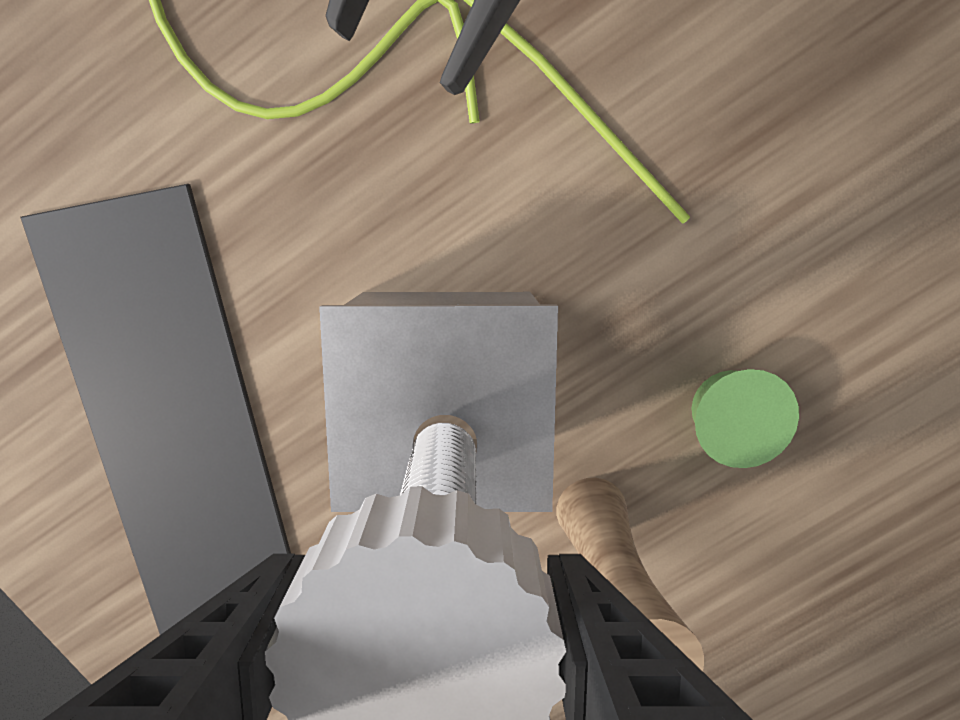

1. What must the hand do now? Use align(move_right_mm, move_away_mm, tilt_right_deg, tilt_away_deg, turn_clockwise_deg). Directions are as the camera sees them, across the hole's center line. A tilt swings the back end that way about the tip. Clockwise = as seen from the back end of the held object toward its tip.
align(0.0, 0.2, 0, 0, 0)

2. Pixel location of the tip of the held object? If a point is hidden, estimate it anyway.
(444, 451)

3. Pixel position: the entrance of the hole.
(445, 445)

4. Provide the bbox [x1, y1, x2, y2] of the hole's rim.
[412, 415, 477, 475]

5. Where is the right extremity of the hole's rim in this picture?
(477, 449)

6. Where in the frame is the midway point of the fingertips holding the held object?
(427, 584)

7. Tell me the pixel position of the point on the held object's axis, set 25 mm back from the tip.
(439, 485)

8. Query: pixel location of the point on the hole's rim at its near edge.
(448, 415)

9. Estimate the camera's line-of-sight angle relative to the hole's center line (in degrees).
21°

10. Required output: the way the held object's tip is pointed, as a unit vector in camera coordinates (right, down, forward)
[0.01, -0.22, 0.98]

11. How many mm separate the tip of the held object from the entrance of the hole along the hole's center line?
5.8 mm

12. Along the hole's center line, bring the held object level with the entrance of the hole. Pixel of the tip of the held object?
(444, 445)

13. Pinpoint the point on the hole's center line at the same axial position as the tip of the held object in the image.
(444, 452)
